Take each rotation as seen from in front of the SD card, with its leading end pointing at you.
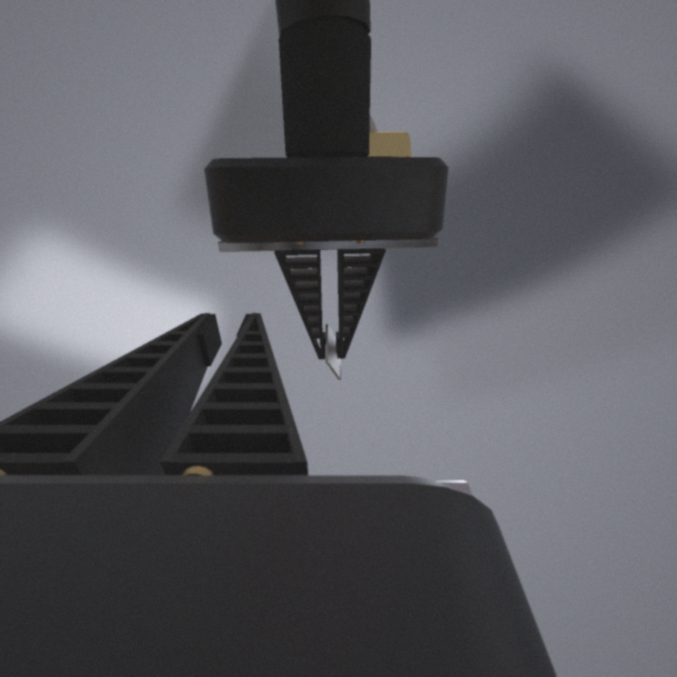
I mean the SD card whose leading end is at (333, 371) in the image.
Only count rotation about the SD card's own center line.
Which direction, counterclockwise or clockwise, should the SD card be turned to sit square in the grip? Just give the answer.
Clockwise
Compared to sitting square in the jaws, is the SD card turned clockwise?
No
